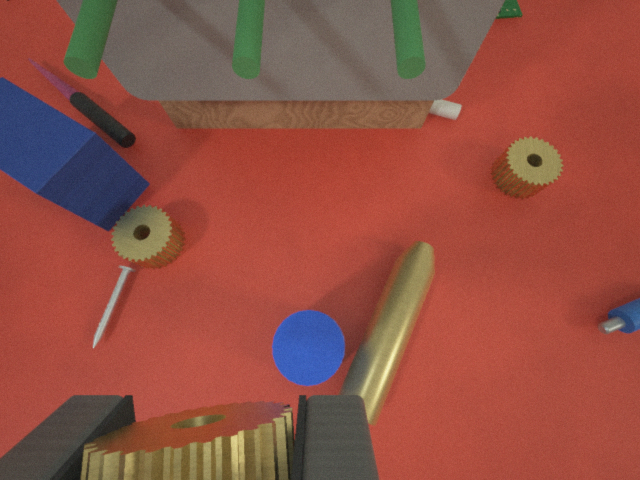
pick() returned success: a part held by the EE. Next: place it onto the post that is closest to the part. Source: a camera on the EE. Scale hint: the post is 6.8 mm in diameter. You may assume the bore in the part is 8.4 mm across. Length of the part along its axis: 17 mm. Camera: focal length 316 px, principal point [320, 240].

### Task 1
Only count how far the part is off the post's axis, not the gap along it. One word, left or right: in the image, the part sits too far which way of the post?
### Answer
left

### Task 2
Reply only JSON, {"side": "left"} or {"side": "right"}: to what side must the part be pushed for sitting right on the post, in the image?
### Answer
{"side": "right"}

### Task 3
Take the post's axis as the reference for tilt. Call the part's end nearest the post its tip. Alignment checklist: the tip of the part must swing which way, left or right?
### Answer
right

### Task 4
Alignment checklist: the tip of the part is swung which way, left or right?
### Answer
left

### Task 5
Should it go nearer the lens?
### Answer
No
